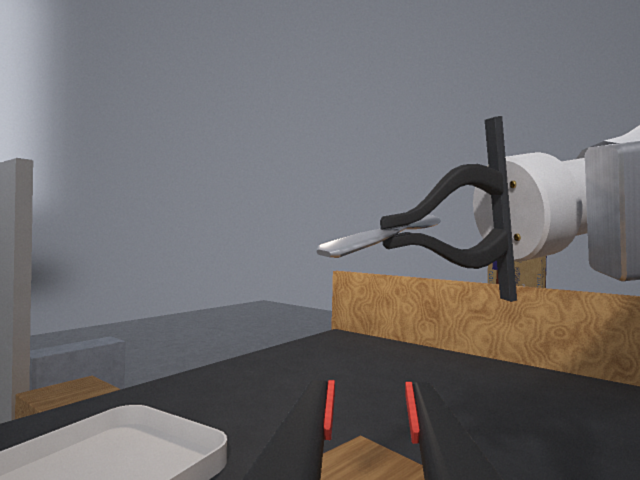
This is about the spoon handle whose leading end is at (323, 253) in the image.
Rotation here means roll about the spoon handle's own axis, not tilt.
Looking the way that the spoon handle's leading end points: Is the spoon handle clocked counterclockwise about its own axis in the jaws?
yes
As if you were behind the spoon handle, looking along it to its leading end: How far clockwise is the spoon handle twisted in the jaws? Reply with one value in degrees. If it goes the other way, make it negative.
-10
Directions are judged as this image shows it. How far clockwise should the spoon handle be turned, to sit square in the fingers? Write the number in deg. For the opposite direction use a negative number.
-10
